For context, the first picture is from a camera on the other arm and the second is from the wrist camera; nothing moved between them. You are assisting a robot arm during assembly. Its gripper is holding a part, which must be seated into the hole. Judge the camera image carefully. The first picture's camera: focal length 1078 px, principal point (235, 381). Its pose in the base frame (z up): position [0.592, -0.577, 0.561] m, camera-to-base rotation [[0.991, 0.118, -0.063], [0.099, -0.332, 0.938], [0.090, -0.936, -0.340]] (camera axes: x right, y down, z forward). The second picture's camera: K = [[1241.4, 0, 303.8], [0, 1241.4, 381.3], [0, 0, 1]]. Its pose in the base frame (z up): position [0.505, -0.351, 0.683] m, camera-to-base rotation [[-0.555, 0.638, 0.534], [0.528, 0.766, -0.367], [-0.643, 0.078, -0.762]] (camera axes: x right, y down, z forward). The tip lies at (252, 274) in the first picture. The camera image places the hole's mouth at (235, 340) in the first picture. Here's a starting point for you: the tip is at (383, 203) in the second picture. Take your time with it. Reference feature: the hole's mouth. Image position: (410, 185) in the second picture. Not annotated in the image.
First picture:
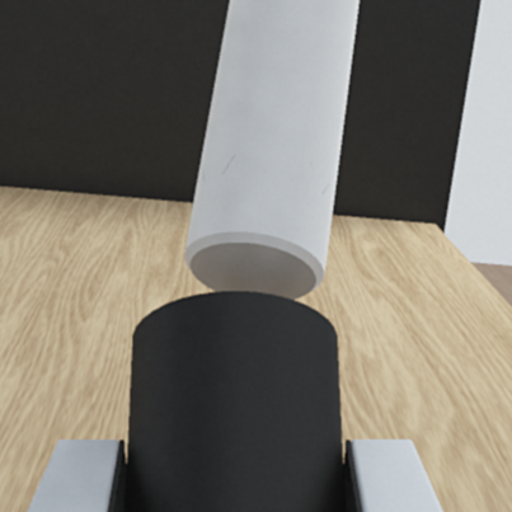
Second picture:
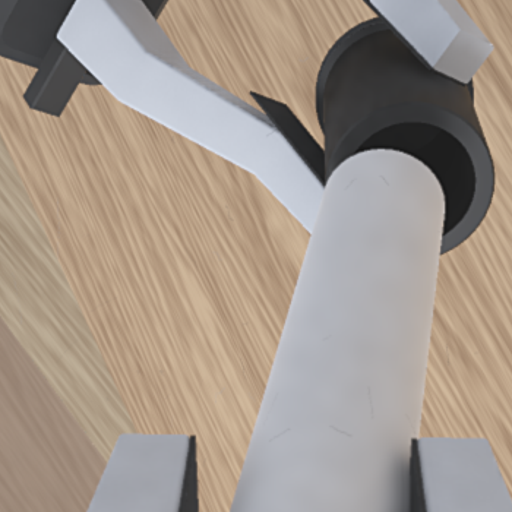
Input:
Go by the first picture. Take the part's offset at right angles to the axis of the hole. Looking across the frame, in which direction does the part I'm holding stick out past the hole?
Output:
To the right.
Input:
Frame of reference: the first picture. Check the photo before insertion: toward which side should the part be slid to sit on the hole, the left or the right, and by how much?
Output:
The left, 2 mm
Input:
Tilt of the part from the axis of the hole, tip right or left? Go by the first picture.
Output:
left
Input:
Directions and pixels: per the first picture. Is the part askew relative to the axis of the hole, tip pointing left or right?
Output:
left
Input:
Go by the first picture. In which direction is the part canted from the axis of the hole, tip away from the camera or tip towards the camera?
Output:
away
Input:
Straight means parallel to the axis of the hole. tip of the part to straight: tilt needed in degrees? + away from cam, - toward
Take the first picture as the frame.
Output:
-4°
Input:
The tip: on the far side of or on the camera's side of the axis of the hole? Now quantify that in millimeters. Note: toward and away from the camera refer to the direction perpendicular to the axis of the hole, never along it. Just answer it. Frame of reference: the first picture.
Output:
4 mm to the camera's side
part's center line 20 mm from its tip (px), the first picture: (272, 147)
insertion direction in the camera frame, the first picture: [0.00, 0.90, -0.43]
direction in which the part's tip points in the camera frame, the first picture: [-0.14, 0.92, -0.36]
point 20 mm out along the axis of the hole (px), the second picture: (419, 235)
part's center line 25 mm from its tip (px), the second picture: (367, 284)
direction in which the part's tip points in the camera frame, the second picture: [0.14, -0.57, 0.81]
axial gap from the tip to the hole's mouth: 8 mm
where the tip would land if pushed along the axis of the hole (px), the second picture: (381, 184)
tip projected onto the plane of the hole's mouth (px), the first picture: (253, 326)
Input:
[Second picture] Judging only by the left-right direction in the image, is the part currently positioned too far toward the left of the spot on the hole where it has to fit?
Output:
Yes
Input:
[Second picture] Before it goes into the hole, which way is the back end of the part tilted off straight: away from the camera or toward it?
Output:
The back end is tilted 3° away from the camera.
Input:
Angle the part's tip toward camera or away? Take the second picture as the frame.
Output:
away
